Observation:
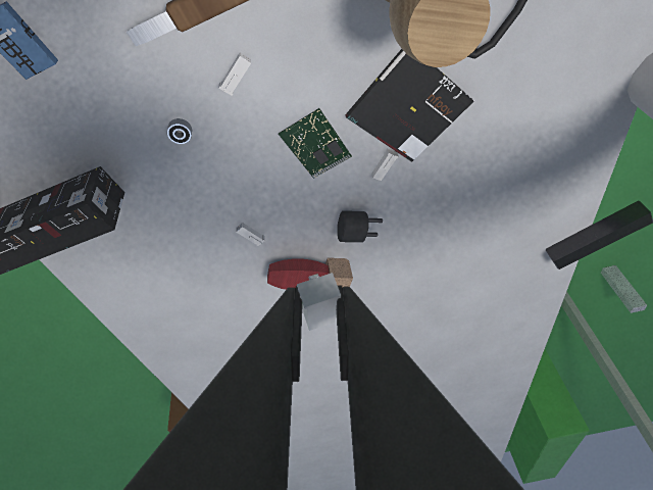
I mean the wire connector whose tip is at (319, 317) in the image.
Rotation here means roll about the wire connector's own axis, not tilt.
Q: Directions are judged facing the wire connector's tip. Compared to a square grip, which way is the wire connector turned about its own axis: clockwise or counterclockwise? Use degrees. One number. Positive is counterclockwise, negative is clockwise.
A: -18
